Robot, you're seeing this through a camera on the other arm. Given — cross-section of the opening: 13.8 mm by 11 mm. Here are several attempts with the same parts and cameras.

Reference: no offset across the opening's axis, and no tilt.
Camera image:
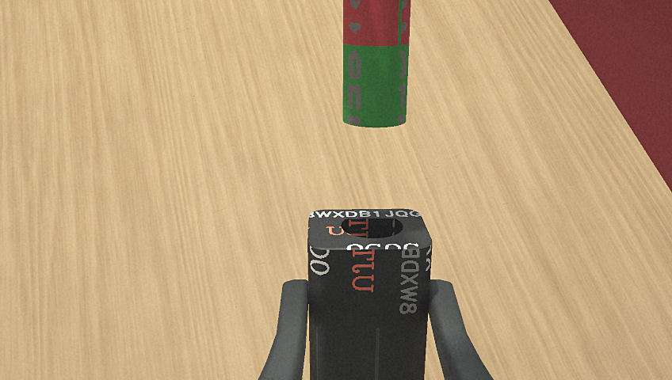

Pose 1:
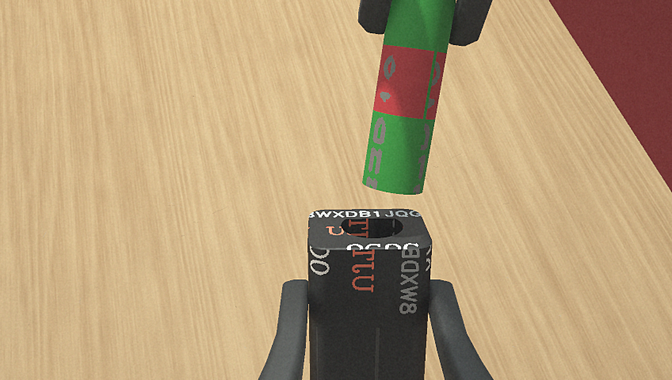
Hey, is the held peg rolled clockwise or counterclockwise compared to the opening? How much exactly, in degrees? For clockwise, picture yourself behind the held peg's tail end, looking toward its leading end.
7 degrees clockwise
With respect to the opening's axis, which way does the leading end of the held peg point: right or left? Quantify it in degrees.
7 degrees left
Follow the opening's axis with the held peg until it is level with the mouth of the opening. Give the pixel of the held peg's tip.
x=391, y=226
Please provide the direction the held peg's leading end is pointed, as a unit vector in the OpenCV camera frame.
[-0.14, 0.96, 0.23]

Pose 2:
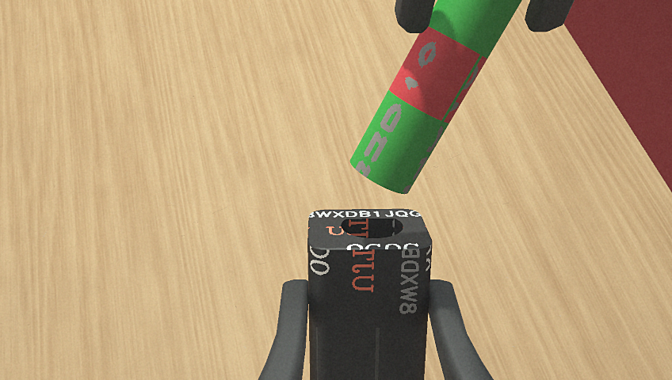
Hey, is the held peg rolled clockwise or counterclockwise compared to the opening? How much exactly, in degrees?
0 degrees
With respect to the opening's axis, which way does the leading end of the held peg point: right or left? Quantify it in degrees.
27 degrees left
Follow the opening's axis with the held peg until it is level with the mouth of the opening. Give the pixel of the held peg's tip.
x=377, y=244
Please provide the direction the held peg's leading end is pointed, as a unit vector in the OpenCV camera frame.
[-0.46, 0.84, 0.29]
